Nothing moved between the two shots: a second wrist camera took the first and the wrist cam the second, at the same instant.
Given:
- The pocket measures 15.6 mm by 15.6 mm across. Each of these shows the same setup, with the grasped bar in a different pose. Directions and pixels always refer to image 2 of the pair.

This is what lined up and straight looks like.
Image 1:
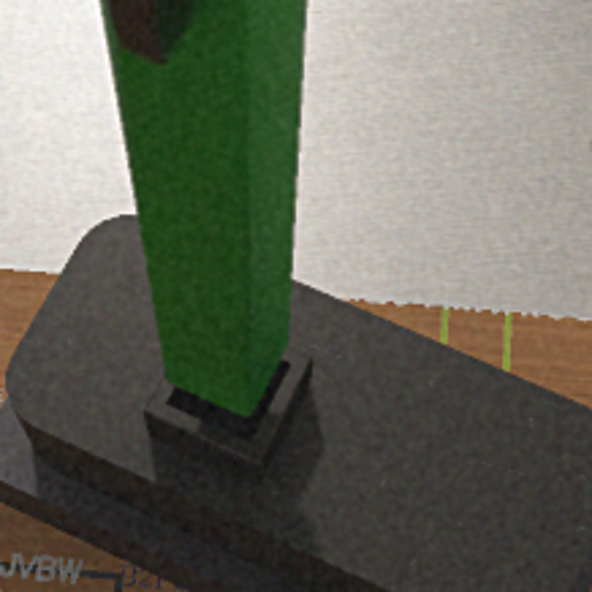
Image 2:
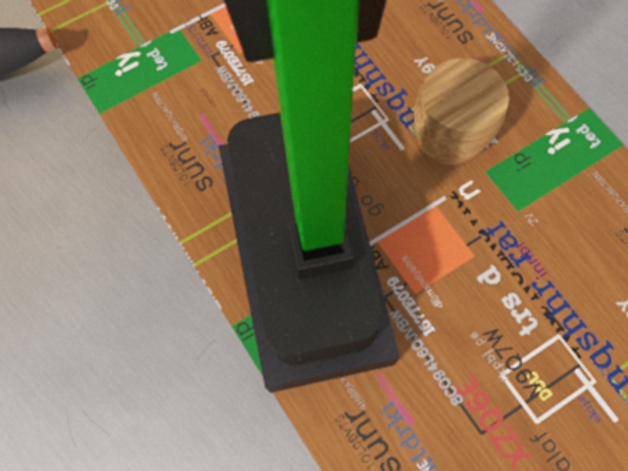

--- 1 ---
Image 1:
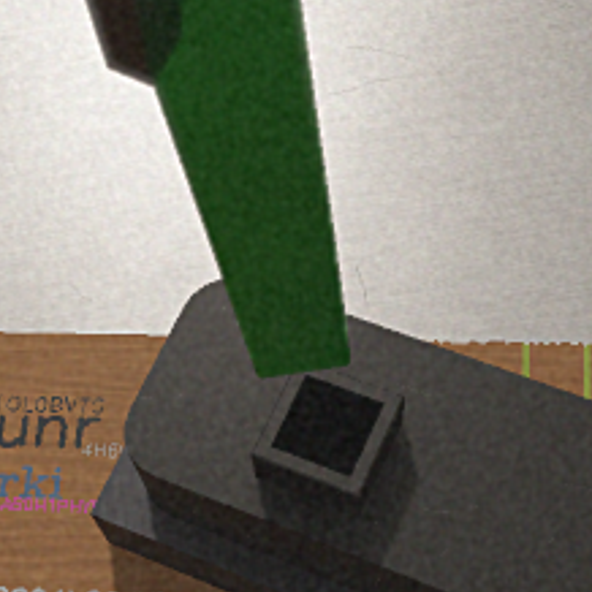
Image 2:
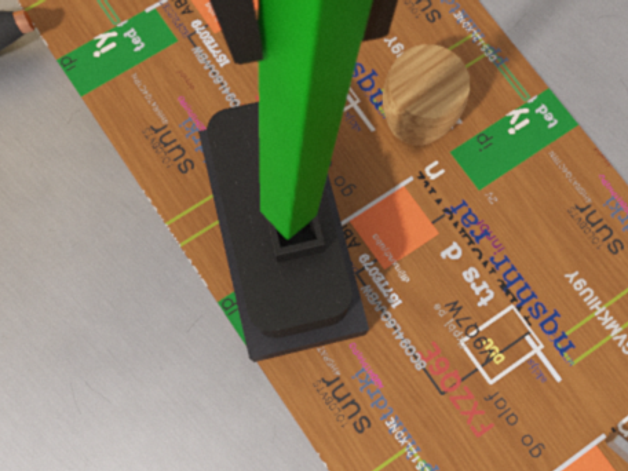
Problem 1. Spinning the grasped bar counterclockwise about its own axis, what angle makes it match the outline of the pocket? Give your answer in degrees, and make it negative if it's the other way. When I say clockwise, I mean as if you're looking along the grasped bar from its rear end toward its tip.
-29
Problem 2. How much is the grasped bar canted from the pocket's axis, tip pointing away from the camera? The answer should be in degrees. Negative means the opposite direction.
0
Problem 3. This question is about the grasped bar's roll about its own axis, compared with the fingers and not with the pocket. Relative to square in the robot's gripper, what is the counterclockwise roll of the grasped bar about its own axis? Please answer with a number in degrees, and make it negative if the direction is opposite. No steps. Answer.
+31
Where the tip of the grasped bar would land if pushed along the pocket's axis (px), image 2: [292, 237]
